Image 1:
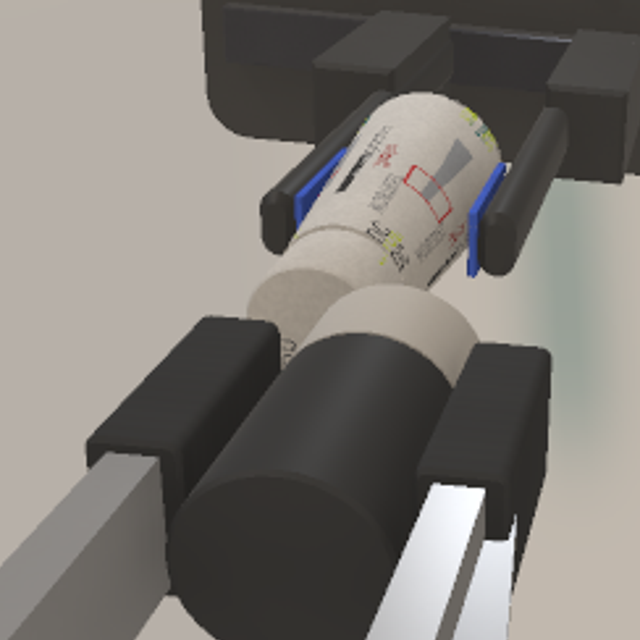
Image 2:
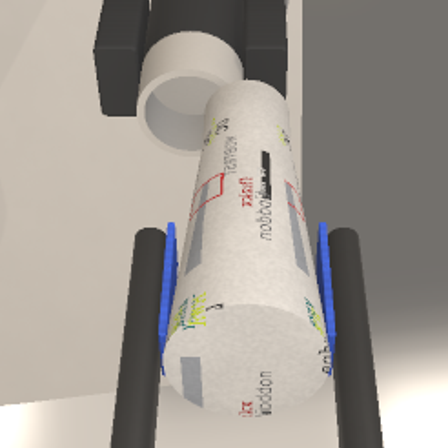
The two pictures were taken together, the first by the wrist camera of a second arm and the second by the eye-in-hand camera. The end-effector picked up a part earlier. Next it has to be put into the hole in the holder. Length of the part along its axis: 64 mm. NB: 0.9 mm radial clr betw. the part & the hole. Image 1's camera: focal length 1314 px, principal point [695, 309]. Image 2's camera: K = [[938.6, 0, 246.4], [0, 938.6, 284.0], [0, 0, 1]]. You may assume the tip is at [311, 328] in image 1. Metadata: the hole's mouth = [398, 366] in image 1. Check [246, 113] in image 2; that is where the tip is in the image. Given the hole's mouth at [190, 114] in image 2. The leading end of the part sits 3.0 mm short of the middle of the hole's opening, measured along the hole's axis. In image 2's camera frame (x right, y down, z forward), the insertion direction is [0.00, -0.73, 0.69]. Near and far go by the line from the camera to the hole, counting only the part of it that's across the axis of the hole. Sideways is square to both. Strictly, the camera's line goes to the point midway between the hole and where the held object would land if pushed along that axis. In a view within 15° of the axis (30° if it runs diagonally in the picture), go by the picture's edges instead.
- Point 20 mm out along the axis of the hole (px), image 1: [434, 302]
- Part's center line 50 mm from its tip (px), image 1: [408, 199]
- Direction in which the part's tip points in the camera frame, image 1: [-0.04, 0.40, -0.92]
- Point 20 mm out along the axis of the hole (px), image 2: [185, 178]
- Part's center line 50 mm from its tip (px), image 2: [246, 298]
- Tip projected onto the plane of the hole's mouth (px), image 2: [246, 104]
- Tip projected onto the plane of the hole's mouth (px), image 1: [304, 338]
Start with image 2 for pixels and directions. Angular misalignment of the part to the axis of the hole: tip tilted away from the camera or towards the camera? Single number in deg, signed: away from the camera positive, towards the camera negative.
0
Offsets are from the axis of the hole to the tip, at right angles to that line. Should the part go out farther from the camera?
Yes
